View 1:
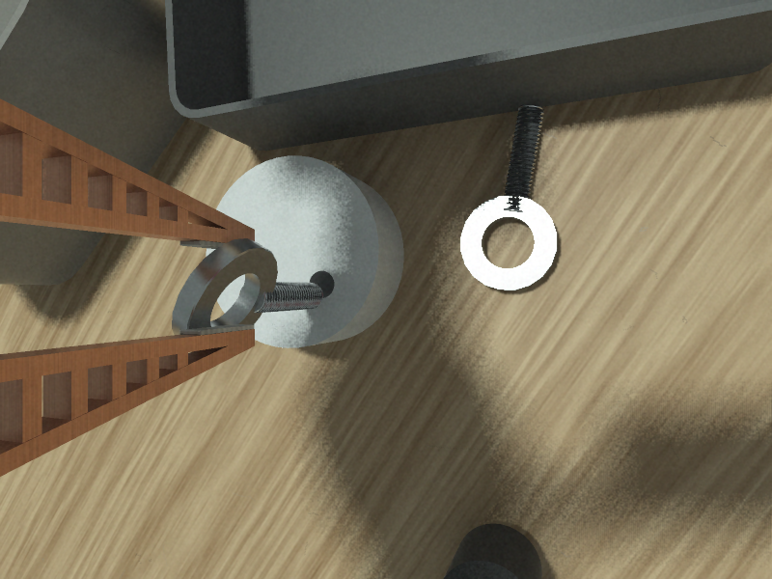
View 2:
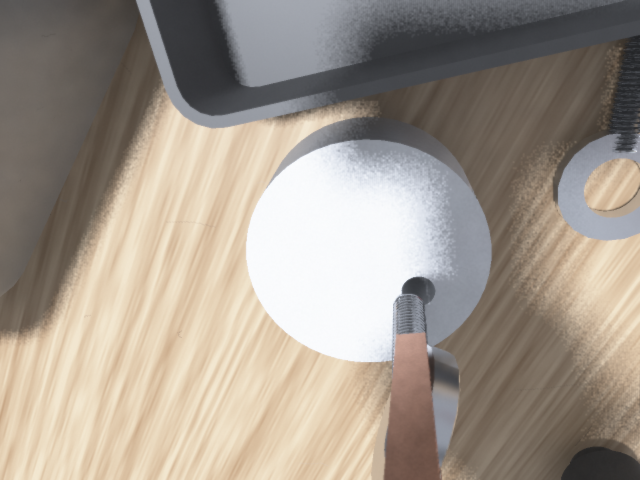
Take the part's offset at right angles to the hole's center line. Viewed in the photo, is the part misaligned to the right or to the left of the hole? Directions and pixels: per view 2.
Left
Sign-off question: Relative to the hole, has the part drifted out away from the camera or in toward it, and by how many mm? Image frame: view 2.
Out away from the camera, 3 mm
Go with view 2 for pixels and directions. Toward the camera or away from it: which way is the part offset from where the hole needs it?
Away
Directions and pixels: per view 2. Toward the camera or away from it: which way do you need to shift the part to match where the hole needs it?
Toward
